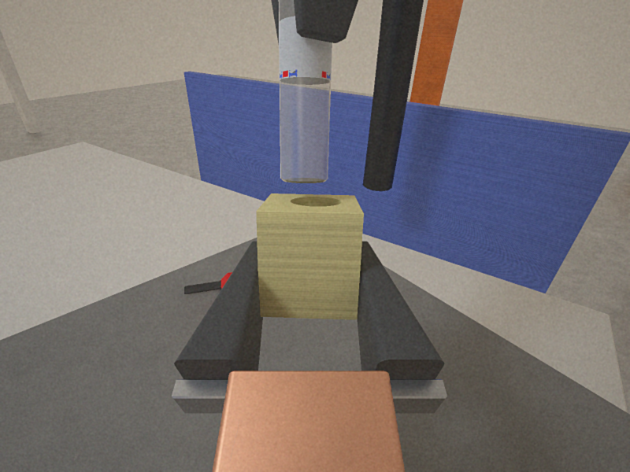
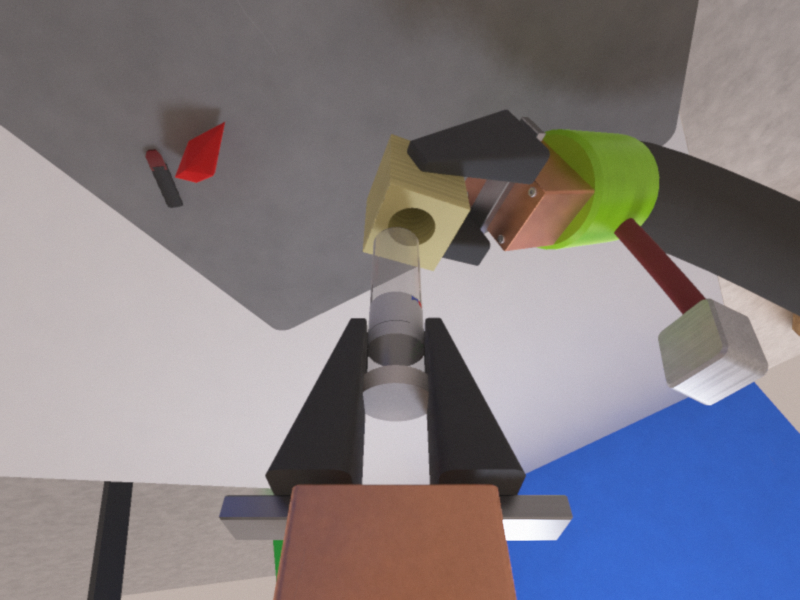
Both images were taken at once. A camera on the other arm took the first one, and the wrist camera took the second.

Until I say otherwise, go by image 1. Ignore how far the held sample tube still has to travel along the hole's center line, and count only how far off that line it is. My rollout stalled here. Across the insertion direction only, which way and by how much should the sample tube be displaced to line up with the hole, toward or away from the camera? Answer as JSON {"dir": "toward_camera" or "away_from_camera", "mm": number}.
{"dir": "toward_camera", "mm": 6}
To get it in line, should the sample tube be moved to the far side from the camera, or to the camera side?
To the camera side, 6 mm.
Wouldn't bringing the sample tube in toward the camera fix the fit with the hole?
Yes
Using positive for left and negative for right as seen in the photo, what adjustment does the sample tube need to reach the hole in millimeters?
-5 mm
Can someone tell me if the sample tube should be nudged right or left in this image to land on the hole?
It should be nudged right.
